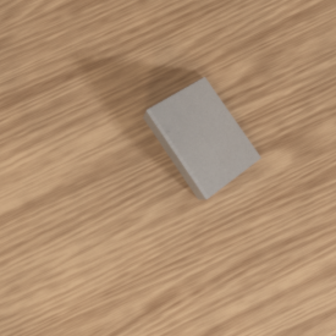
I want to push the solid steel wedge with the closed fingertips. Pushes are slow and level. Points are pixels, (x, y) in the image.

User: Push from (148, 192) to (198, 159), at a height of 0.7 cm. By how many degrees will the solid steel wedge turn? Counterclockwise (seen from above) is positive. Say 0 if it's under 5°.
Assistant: 13
